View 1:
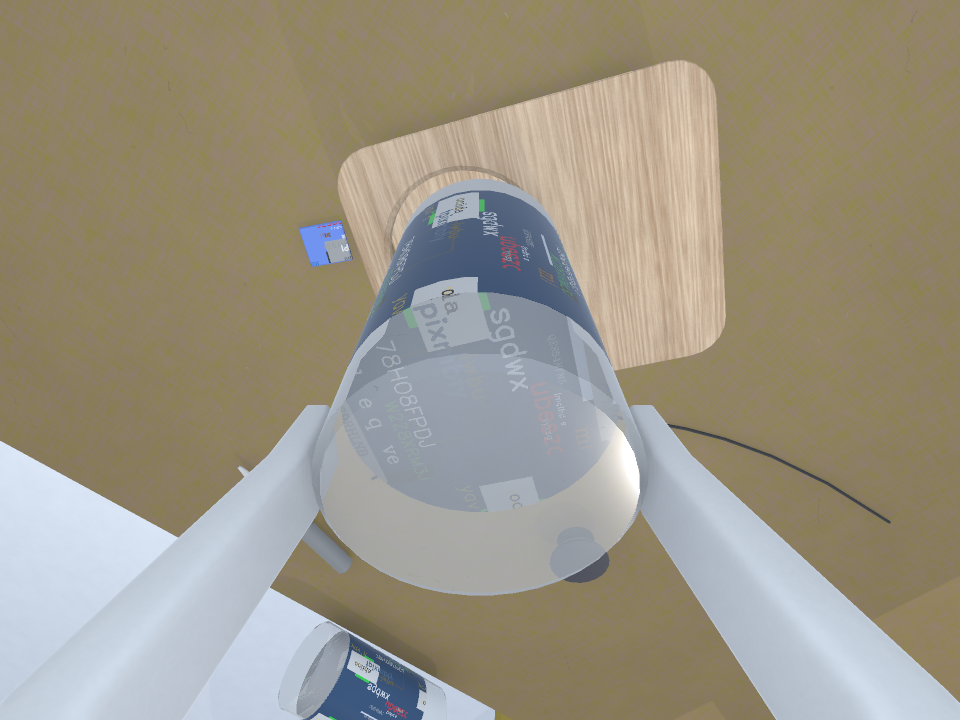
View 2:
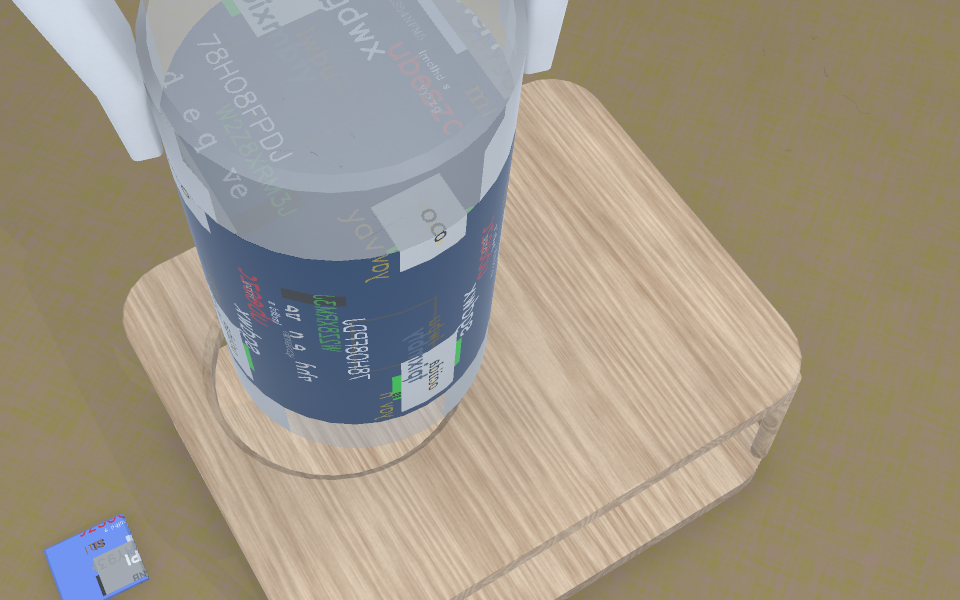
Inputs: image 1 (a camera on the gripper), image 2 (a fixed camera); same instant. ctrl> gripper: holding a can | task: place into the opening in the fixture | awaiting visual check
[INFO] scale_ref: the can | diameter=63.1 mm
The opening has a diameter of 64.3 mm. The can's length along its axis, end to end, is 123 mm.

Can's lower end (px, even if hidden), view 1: [480, 259]
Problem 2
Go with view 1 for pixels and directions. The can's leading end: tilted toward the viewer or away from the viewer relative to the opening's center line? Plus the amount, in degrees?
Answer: Toward, 5°
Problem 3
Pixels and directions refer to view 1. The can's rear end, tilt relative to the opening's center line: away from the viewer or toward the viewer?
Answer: Away
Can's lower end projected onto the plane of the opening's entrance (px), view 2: [362, 346]
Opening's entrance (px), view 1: [465, 253]
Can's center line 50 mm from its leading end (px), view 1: [480, 319]
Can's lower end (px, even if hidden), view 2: [359, 329]
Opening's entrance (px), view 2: [337, 353]
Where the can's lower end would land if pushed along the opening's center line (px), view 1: [481, 253]
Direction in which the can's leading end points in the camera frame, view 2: [-0.05, 0.43, 0.90]
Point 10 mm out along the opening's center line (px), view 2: [332, 334]
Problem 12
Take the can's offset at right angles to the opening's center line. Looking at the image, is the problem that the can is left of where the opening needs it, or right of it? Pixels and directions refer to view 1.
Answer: It's right of it.
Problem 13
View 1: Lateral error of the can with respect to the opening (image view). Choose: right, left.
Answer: Right
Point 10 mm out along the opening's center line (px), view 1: [464, 259]
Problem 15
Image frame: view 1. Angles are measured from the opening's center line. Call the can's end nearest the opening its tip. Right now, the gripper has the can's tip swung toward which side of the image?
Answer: Left
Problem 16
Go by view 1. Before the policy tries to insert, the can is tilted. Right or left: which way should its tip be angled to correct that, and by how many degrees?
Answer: Right, 3 degrees
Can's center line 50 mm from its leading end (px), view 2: [350, 232]
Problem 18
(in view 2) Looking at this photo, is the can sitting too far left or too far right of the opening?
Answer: It's sitting too far right.
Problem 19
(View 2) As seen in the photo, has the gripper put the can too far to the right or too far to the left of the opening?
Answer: It has put it too far to the right.
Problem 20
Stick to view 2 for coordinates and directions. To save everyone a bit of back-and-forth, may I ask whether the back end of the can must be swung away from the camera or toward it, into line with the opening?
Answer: Away
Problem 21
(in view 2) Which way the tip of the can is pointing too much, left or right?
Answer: It points too much to the left.
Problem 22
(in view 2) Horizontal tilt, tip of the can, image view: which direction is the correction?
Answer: Right
